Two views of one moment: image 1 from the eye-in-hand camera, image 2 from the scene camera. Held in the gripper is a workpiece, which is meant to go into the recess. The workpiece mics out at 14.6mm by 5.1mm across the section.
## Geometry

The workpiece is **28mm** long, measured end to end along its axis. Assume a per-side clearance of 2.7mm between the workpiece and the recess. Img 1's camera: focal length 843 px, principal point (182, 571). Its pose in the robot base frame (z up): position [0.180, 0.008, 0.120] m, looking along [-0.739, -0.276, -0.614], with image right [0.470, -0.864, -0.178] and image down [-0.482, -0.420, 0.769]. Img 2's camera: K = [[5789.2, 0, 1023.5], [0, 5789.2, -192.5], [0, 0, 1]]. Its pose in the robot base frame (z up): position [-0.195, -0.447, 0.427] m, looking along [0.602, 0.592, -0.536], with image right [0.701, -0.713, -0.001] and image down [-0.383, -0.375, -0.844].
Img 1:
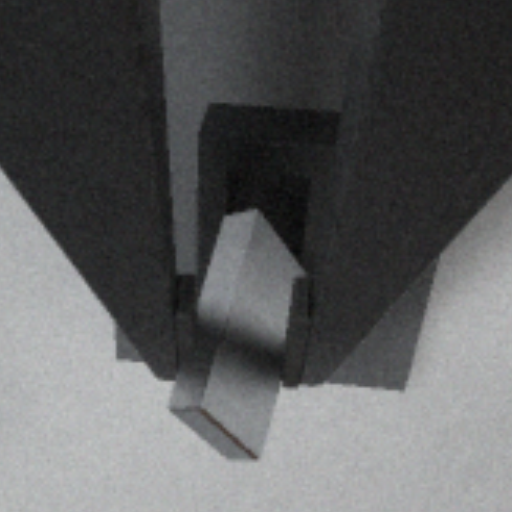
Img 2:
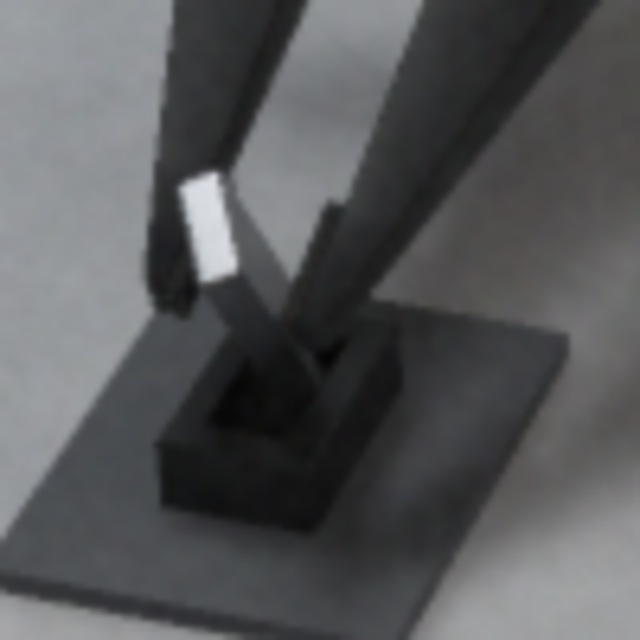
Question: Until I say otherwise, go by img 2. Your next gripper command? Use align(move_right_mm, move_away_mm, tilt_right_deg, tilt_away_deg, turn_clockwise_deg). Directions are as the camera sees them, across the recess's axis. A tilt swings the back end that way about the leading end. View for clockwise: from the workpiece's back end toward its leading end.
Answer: align(-1.8, -1.5, 16, 21, 29)
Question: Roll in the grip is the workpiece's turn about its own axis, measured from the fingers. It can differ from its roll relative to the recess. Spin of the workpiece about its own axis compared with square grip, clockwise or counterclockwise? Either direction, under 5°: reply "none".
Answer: Counterclockwise
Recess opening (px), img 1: (263, 246)
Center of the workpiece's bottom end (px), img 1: (269, 245)
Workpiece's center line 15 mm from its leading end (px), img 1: (240, 345)
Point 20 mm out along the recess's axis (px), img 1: (244, 333)
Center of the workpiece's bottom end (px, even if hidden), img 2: (290, 349)
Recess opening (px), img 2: (278, 380)
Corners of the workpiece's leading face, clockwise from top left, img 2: (263, 307), (296, 295), (318, 391), (285, 403)
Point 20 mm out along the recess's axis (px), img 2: (265, 240)
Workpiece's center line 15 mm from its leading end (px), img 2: (248, 285)
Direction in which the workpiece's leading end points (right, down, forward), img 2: [0.22, 0.56, 0.80]
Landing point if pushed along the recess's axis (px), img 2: (292, 370)
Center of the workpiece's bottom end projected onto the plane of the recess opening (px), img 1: (272, 233)
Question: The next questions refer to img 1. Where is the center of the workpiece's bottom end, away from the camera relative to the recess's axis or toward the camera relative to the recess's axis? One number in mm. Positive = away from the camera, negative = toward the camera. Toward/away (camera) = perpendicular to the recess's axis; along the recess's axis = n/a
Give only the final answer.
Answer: -2.2
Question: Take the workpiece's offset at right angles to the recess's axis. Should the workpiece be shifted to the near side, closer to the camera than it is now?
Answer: No
